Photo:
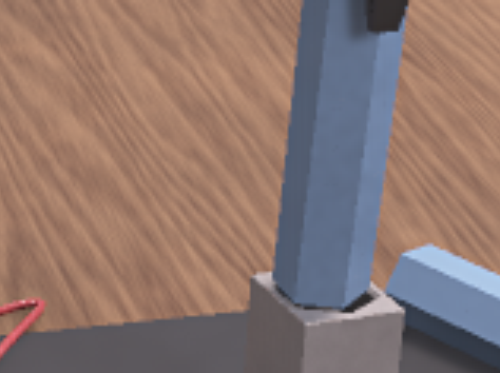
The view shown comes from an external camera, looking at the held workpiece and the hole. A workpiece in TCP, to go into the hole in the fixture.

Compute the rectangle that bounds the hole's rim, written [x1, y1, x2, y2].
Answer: [280, 272, 373, 310]

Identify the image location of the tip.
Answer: (320, 283)

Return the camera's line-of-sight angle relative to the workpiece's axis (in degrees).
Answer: 59

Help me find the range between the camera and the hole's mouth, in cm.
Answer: 67.7 cm

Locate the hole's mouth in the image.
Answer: (327, 291)

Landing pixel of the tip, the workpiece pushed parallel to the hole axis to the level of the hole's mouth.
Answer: (320, 290)

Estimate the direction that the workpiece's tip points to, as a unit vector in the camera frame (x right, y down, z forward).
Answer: [-0.06, 0.74, 0.67]

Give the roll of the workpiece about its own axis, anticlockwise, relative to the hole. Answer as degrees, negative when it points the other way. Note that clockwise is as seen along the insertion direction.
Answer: +2

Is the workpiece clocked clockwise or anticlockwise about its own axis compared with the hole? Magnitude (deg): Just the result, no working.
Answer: 2 degrees anticlockwise

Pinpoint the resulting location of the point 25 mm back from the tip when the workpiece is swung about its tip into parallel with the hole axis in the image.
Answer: (328, 190)

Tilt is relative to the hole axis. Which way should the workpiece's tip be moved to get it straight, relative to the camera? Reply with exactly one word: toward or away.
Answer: toward

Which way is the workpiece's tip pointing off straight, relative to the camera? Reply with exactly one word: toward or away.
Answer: away

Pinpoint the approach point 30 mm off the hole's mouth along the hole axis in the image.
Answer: (337, 178)
